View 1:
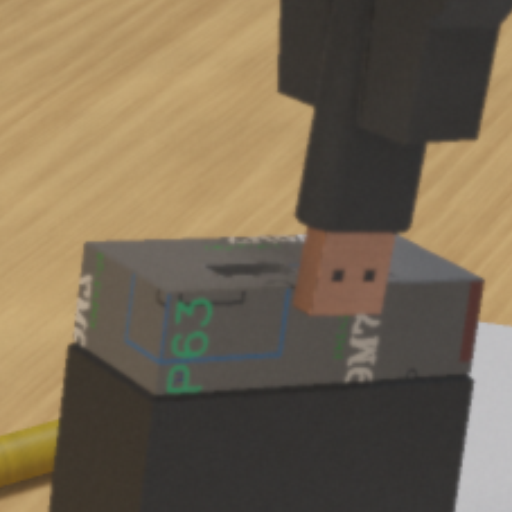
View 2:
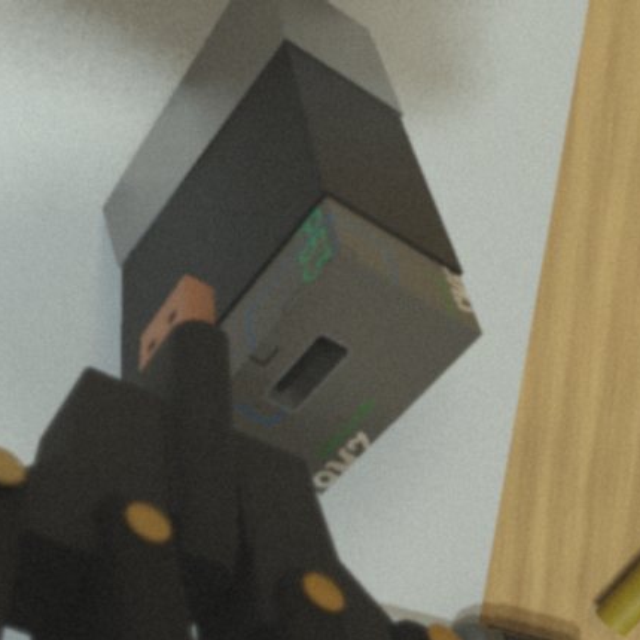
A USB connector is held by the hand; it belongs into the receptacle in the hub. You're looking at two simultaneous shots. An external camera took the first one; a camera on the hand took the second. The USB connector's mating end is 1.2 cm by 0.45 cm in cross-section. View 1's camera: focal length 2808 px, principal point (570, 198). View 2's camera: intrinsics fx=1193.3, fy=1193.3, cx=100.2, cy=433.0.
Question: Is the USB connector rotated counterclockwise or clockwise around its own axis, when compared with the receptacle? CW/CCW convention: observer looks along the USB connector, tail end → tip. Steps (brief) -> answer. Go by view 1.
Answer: Across its tip, its midline runs from (300, 311) to (371, 310)
Matched to the receptacle, that would run from (299, 310) to (373, 311)
So it's rolled about 4° counterclockwise
Answer: counterclockwise

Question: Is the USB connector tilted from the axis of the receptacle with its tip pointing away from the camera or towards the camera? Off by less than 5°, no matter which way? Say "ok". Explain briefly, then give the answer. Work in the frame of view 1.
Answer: If it were straight, the USB connector would be seen about 74° from end-on
It's seen about 75° from end-on
Its tail end leans 75 - 74 = 1° away from the camera, so its tip points towards the camera
Answer: ok

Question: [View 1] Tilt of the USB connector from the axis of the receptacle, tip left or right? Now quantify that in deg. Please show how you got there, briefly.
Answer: Tip at (336, 310)
20 mm back along its center line: (363, 168)
If it were straight, that would be at (356, 168)
The difference has a component of 7.2 px right
At about 7.48 px/mm, that's 7.2 / 7.48 = 1.0 mm
Its tail end leans asin(1.0 / 20) = 3° that way, so its tip points left
Answer: left, 3°

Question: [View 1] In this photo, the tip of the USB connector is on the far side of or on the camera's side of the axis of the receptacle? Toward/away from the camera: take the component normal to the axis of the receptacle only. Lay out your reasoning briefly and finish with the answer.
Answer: View 1: tip at (336, 310), receptacle at (251, 269)
View 2: tip at (177, 312), receptacle at (307, 373)
Let g be the gap along the axis, d the offset away from view 1's camera, and s the offset to the right in view 1
s ≈ 12.4 mm
In view 1 it looks -4.1 mm out along the axis: 0.96 g + 0.26 d = -4.1
In view 2 it looks -11.3 mm out along the axis: 0.61 g + 0.78 d + 0.15 s = -11.3
Solving: g = 0.4 mm, d = -17.2 mm
Answer: camera's side
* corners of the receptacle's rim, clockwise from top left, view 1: (202, 265), (280, 262), (299, 273), (220, 276)
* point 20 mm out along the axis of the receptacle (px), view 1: (268, 132)
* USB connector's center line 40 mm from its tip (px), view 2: (174, 528)
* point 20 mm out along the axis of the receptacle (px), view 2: (325, 467)
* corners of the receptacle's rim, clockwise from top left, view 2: (320, 333), (351, 350), (294, 411), (264, 396)
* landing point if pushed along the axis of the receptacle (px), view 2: (176, 310)
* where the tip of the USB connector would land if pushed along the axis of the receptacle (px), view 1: (336, 314)

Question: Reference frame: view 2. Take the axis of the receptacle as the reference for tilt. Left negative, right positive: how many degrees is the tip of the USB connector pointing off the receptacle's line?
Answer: 2°
